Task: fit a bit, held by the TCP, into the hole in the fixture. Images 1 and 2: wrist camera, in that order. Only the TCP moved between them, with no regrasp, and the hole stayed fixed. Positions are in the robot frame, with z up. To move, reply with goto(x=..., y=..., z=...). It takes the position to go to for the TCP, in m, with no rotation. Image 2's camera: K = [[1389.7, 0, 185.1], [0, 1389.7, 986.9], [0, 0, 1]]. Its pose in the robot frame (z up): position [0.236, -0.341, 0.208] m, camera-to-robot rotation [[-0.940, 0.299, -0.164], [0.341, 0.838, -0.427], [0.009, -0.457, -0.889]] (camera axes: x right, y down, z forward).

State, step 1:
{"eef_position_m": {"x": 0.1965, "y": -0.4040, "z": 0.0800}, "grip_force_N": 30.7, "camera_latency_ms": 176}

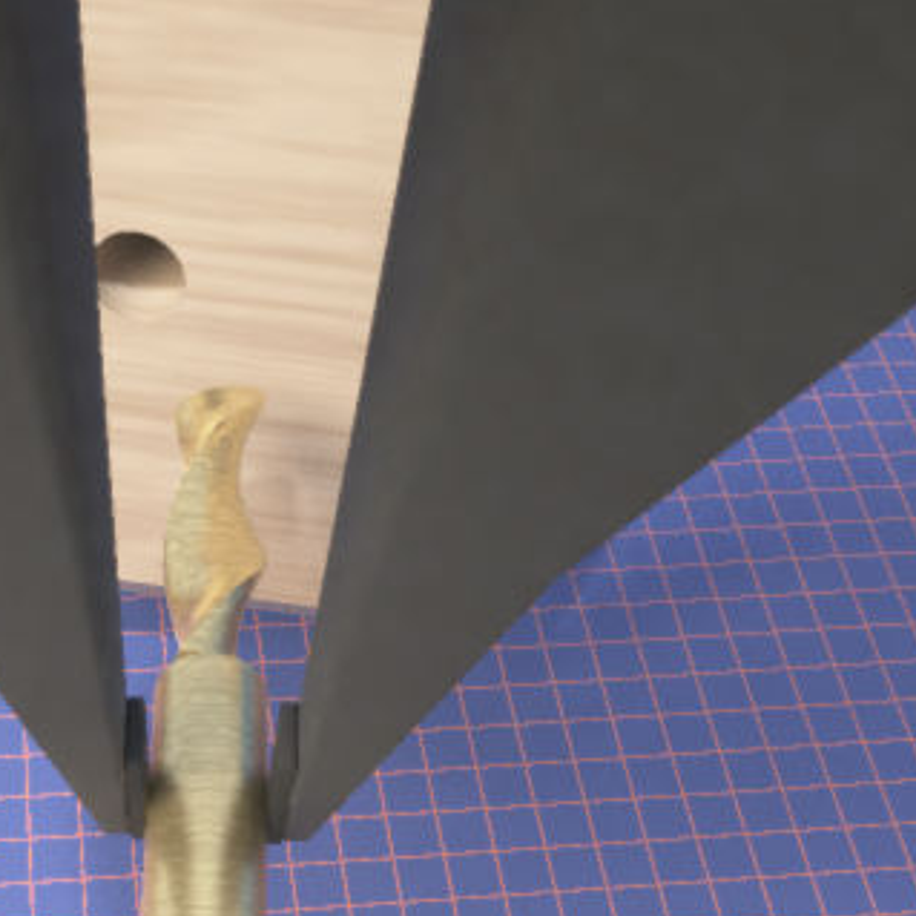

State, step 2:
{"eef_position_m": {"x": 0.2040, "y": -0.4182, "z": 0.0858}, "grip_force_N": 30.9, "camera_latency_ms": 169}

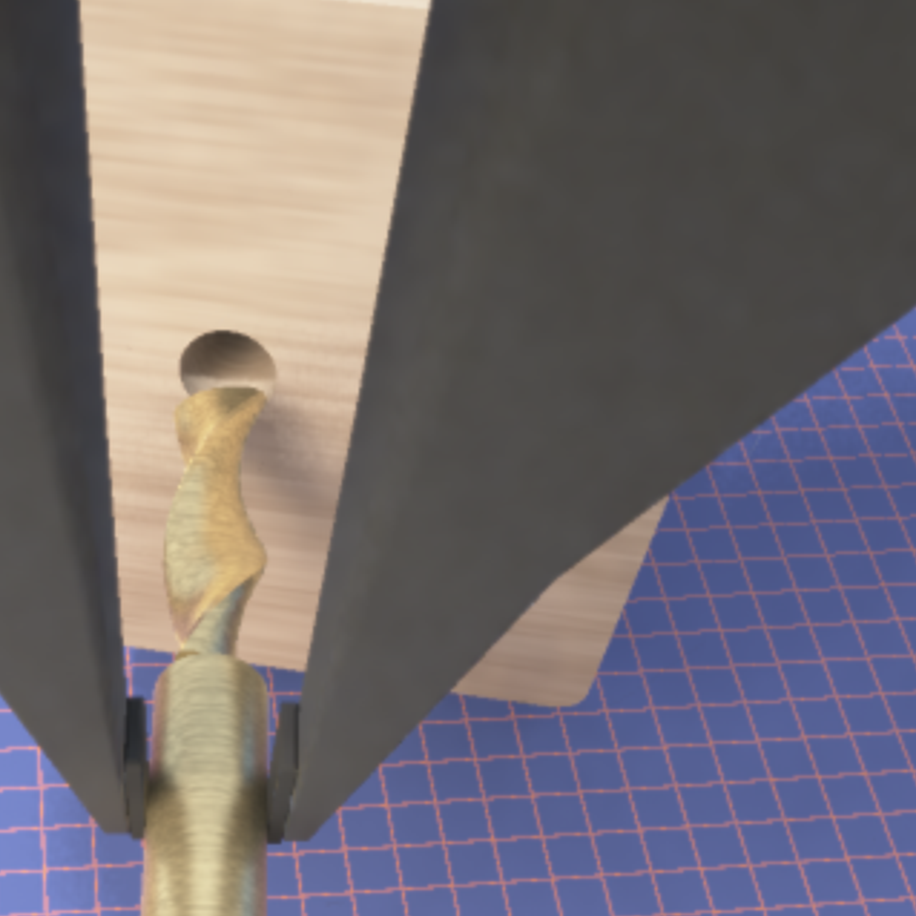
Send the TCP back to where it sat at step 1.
goto(x=0.1965, y=-0.4040, z=0.0800)
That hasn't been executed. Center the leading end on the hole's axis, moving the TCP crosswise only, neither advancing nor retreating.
goto(x=0.2039, y=-0.4181, z=0.0865)
